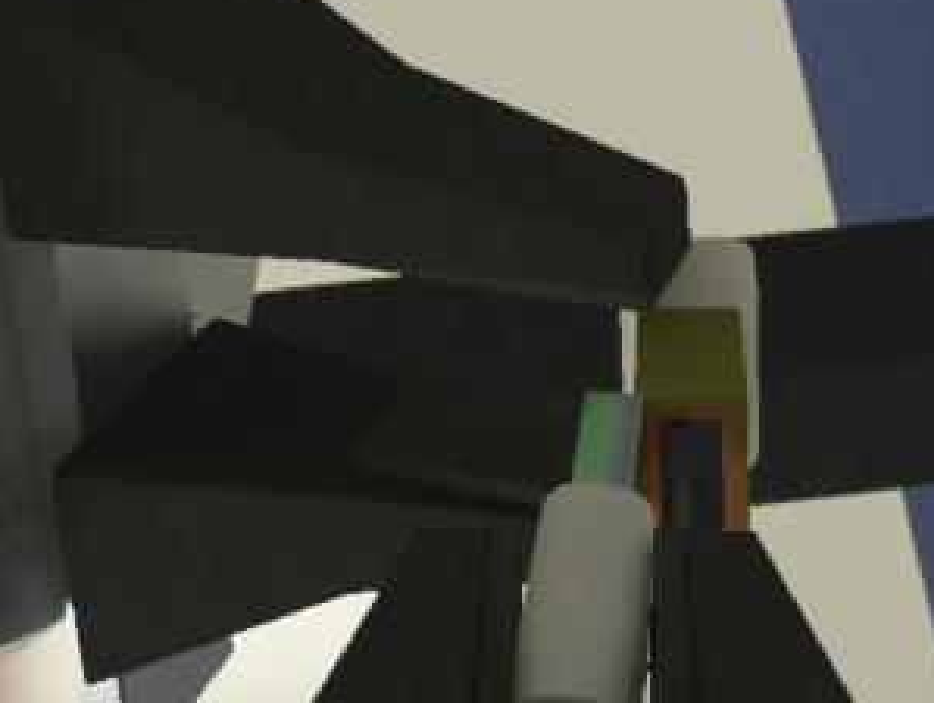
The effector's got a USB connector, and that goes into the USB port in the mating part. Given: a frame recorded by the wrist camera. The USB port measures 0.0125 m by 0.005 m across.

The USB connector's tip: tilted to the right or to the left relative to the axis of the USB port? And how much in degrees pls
right, 3.4 deg
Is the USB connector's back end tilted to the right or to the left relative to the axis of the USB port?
left
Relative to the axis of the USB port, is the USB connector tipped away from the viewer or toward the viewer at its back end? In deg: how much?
away, 1.2 deg
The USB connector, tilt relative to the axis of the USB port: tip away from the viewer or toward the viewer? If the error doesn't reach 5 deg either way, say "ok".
ok
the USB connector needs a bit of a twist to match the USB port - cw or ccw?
ccw
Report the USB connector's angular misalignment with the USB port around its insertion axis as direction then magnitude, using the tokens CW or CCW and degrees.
CW 2.7
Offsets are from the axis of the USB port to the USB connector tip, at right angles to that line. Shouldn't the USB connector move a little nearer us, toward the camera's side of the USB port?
No
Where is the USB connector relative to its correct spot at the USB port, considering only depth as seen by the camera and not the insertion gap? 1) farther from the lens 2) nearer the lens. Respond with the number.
2
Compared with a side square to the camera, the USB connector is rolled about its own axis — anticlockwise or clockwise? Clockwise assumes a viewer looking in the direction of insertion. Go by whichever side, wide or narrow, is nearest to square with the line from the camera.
anticlockwise
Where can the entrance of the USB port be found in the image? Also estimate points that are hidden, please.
(692,486)
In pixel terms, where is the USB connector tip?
(614,456)
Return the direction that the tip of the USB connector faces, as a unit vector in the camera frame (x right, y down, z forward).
[0.10, -0.34, 0.94]
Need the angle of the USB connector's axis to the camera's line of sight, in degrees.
37.6 deg
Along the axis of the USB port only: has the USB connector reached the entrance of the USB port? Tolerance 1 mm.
yes
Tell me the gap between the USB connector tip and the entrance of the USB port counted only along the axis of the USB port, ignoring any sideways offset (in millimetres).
1 mm
